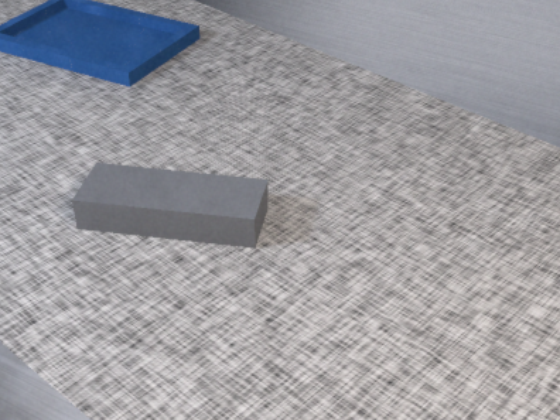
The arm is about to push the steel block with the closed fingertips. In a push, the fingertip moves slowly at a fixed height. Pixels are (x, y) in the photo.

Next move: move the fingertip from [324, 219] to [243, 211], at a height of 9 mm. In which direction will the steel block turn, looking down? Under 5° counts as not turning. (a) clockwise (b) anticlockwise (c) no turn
c
